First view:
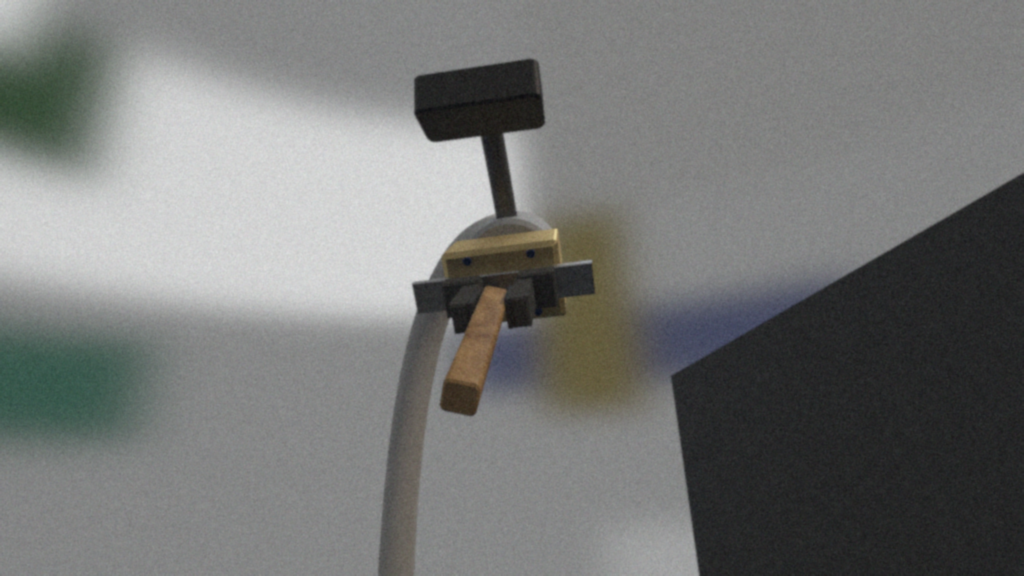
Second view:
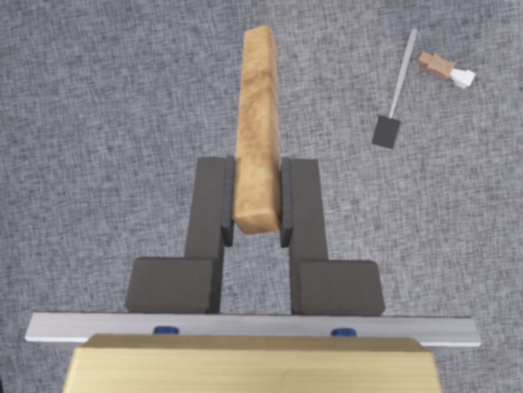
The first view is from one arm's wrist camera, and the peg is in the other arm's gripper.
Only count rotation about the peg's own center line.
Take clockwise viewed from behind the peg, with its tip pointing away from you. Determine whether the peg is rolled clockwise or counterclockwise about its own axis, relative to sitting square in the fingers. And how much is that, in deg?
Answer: 18.9 degrees counterclockwise

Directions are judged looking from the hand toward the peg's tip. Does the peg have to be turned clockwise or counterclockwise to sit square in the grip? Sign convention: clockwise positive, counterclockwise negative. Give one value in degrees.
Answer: +18.9

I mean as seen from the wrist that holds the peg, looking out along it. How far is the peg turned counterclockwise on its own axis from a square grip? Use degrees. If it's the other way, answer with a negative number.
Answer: +18.9
